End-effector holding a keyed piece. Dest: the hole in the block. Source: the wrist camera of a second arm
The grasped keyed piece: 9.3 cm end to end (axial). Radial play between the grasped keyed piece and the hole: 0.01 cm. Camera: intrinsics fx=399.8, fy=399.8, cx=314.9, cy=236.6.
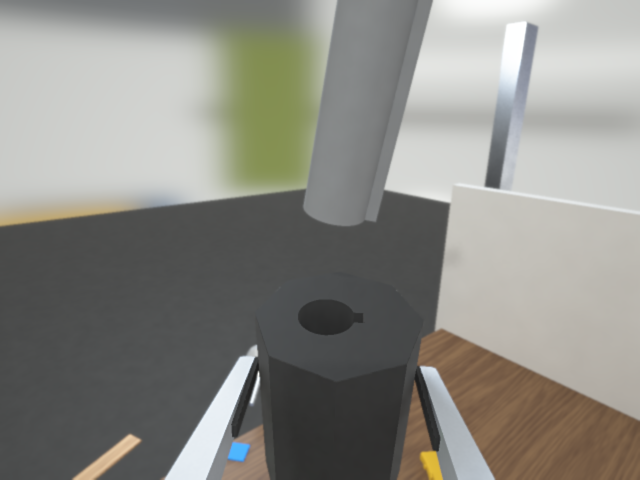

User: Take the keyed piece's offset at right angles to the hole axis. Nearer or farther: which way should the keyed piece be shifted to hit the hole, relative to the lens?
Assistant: Nearer
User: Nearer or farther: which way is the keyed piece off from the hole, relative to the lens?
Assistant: Farther
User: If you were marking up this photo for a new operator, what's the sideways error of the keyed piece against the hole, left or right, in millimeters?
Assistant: Right, 1.4 mm
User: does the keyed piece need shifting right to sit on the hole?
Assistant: no
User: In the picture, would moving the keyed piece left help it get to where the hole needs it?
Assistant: Yes
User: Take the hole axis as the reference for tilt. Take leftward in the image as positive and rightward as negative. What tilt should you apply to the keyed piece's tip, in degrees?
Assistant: -9°
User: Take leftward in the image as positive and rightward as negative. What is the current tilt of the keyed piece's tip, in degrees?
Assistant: 9°
